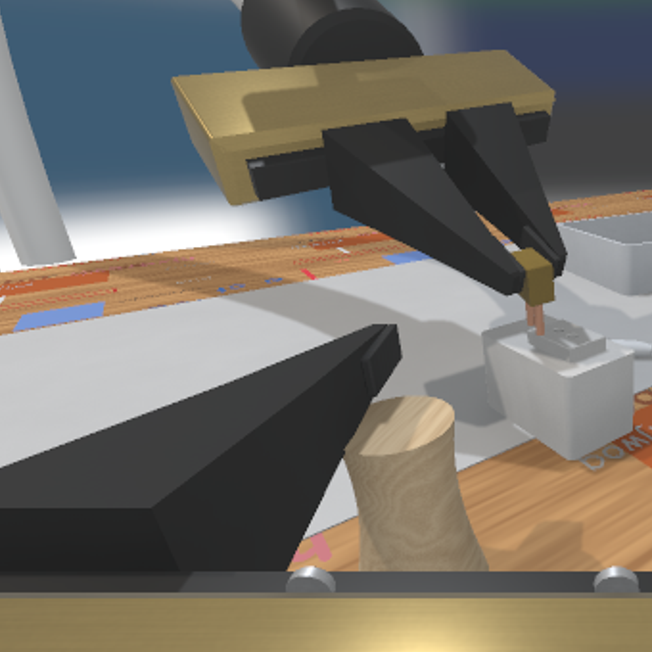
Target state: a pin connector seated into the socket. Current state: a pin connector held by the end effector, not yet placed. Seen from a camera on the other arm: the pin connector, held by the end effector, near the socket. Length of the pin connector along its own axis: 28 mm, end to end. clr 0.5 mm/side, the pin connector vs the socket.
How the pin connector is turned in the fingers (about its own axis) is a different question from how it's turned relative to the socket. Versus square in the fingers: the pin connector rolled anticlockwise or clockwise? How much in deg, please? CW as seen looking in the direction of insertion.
Hard to tell from this view: somewhere between 36° clockwise and 6° clockwise. I'd look again from closer, or from another side.
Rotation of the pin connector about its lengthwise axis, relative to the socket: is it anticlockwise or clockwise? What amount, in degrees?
Can't tell exactly from this view: somewhere between 23° clockwise and 6° anticlockwise. A closer look or another angle would help.
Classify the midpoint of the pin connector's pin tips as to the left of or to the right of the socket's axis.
left
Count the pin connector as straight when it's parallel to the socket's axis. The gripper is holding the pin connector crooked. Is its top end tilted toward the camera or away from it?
toward
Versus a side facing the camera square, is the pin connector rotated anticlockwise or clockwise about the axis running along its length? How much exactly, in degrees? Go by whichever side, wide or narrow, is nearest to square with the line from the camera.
Can't tell exactly from this view: somewhere between 4° clockwise and 25° anticlockwise. A closer look or another angle would help.
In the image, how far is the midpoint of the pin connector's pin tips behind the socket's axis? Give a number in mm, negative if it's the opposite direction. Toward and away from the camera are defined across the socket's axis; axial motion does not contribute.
-0.3
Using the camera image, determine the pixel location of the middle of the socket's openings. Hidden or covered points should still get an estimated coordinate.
(565, 332)
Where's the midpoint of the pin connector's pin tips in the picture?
(536, 328)
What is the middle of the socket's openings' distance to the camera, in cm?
19.6 cm
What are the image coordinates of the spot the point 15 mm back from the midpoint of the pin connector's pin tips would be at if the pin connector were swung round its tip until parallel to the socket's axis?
(533, 288)
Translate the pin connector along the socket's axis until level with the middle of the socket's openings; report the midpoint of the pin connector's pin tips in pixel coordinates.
(536, 334)
